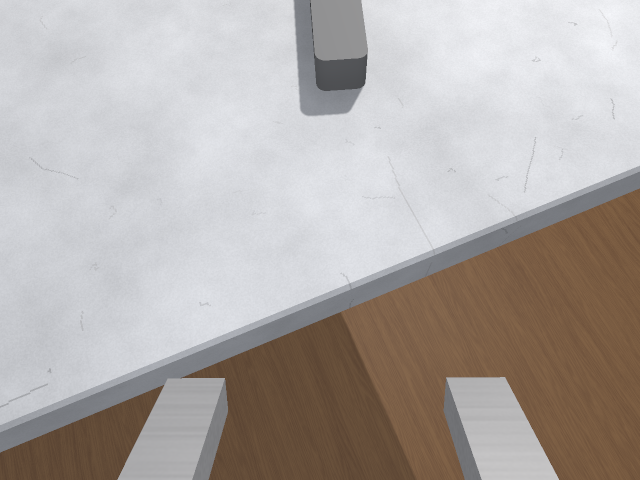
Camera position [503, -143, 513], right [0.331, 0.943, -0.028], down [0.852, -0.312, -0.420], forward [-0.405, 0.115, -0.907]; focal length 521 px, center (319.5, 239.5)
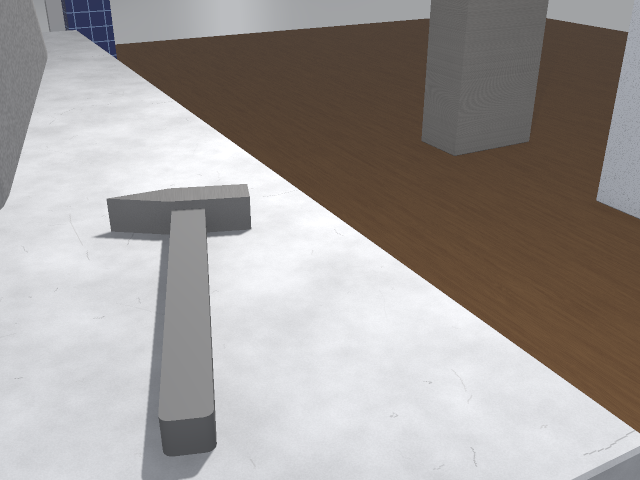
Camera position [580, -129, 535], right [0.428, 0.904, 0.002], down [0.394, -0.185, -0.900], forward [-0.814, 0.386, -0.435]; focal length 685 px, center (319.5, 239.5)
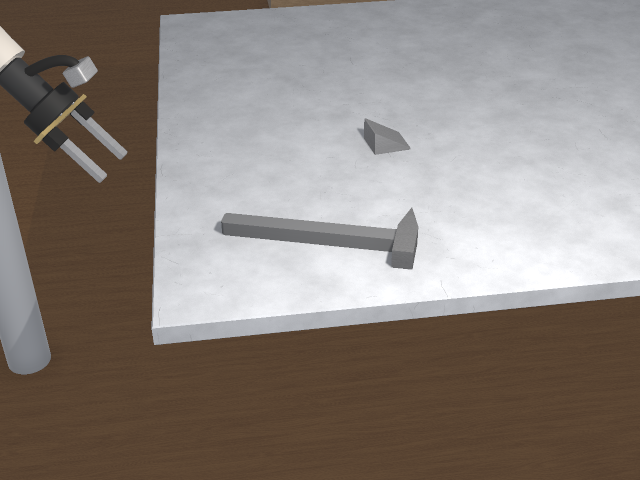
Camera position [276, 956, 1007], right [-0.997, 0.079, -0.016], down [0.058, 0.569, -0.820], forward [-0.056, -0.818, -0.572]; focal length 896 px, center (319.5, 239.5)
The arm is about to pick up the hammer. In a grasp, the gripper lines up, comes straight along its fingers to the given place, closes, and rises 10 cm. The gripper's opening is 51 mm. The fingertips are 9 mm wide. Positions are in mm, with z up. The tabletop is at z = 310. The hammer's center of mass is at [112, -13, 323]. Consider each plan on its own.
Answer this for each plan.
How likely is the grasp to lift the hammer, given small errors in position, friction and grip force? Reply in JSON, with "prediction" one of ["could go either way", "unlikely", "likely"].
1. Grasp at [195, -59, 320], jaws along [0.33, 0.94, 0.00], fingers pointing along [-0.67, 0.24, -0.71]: {"prediction": "unlikely"}
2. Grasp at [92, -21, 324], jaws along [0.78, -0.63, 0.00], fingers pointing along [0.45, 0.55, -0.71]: {"prediction": "likely"}
